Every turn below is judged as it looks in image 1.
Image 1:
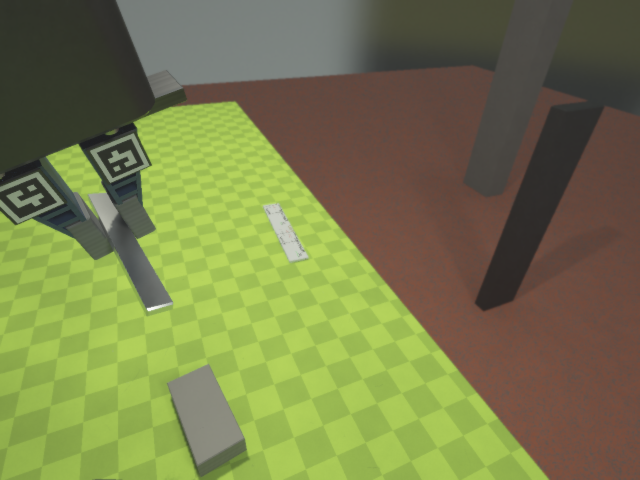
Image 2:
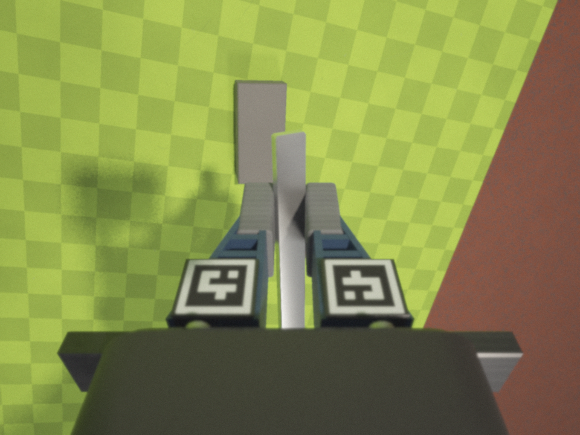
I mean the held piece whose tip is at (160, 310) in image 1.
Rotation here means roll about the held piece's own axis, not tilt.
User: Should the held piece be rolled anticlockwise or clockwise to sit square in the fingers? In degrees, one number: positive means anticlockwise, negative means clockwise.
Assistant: 25
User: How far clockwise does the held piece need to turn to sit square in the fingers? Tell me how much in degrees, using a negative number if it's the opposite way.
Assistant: -25
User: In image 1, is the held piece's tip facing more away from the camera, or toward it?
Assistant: Toward
